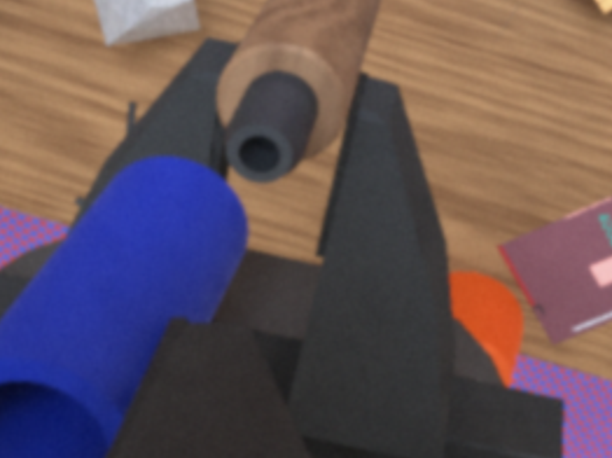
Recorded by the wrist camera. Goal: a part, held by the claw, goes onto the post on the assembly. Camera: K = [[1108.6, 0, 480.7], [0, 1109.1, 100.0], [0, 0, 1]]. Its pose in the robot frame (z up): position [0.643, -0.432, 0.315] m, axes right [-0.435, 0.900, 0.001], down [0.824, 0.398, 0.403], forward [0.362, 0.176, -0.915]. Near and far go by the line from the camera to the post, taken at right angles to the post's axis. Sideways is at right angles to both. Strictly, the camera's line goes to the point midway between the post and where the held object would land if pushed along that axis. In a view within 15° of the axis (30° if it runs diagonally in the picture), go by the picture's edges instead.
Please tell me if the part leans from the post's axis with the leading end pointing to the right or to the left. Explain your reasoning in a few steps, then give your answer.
Leading end at [176, 221]
20 mm back along its center line: [78, 373]
If it were straight, that would be at [95, 372]
The difference has a component of 15.3 px to the left
At about 15.53 px/mm, that's 15.3 / 15.53 = 1.0 mm
Its tail end leans asin(1.0 / 20) = 3° that way, so its leading end points to the right
So: Right

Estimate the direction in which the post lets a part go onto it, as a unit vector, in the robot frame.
[0.00, 0.01, -1.00]

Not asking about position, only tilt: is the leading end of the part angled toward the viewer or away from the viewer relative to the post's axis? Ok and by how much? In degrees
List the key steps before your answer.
Leading end at [176, 221]
20 mm back along its center line: [78, 373]
If it were straight, that would be at [95, 372]
The difference has a component of 7.1 px away from the viewer
At about 12.09 px/mm, that's 7.1 / 12.09 = 0.6 mm
Its tail end leans asin(0.6 / 20) = 2° that way, so its leading end points toward the viewer
So: Toward, 2°

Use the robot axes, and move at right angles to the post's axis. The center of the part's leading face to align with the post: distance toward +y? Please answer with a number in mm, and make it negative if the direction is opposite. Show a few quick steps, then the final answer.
Move to the right ≈ 4.1 mm, along [0.03, 1.00, 0.01]
Move away from the viewer ≈ 3.2 mm, along [1.00, -0.03, 0.00]
y: 4.1 × 1.0 + 3.2 × -0.03 = 4.0 mm
So: 4.0

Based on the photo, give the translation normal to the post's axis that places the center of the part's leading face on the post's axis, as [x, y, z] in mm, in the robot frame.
[3.4, 4.0, 0.1]

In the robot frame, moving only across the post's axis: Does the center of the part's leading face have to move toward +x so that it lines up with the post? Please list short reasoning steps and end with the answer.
Move to the right ≈ 4.1 mm, along [0.03, 1.00, 0.01]
Move away from the viewer ≈ 3.2 mm, along [1.00, -0.03, 0.00]
x: 4.1 × 0.03 + 3.2 × 1.0 = 3.3 mm
So: Yes

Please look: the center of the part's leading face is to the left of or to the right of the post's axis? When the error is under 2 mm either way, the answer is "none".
Left

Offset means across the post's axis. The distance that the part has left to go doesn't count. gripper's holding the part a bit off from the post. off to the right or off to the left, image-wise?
to the left

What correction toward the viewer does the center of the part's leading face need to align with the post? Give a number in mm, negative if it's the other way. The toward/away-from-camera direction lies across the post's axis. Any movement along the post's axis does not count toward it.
-3.2
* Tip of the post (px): [259, 154]
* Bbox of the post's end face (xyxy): [226, 124, 292, 183]
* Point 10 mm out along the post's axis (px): [238, 201]
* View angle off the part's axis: 35°
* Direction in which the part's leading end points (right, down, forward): [0.07, -0.40, 0.91]
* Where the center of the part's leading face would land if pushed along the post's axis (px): [234, 111]
